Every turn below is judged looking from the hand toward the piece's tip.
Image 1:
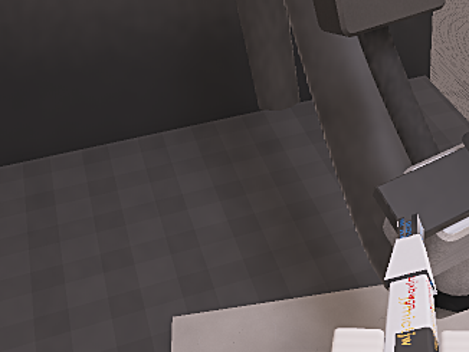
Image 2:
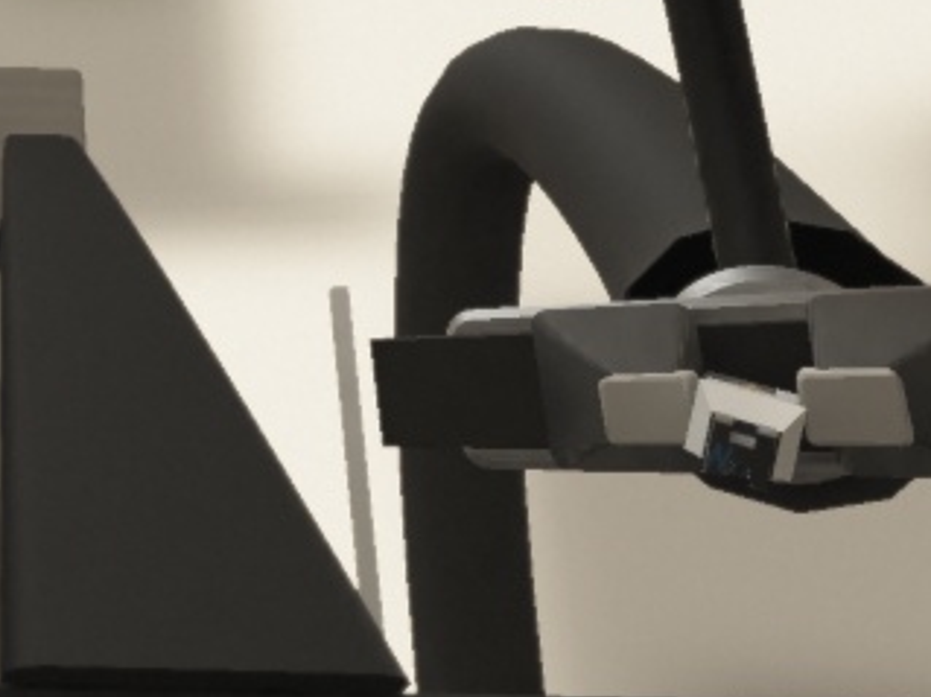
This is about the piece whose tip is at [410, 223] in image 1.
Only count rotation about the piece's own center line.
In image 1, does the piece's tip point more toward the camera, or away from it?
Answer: Away

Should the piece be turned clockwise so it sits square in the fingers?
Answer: Yes

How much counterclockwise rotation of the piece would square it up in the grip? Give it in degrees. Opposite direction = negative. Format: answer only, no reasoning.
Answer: -19
